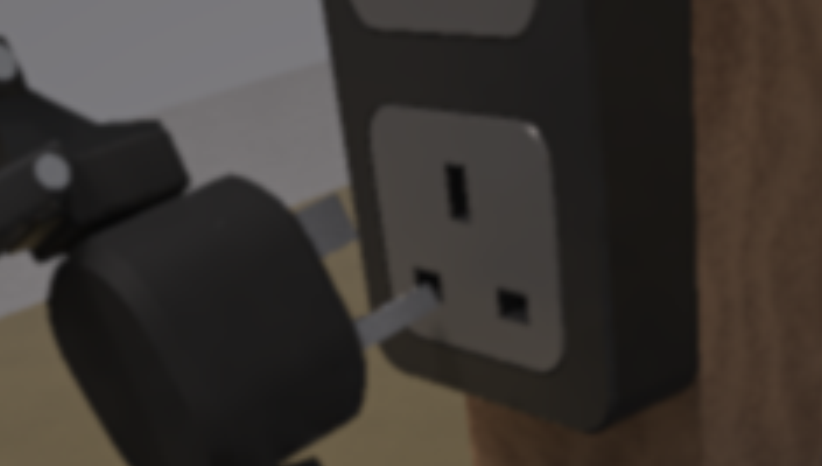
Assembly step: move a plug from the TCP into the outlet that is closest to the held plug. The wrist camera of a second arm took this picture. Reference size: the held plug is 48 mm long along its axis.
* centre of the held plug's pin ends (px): (365,260)
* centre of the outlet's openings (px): (462,239)
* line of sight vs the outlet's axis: 52.8°
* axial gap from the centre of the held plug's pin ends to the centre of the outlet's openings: 15.2 mm
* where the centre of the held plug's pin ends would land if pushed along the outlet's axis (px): (436,235)
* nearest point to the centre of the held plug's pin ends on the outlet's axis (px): (391,264)
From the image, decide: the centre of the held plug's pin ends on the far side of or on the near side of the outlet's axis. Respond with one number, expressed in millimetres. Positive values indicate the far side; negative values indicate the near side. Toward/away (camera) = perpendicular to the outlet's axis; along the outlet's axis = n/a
6.8
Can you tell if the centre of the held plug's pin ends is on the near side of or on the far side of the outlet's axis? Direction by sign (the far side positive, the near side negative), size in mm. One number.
6.8
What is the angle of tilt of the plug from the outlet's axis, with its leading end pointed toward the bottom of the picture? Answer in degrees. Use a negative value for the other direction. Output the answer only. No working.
-7.2
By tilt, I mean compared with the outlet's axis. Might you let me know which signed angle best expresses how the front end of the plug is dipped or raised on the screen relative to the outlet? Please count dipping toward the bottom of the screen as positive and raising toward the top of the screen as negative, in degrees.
-7.2°
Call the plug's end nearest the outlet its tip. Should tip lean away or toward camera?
away
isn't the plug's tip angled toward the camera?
yes
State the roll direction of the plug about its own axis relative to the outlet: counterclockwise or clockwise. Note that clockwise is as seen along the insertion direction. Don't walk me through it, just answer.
counterclockwise
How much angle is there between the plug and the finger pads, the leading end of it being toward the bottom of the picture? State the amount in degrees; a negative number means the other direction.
-4.7
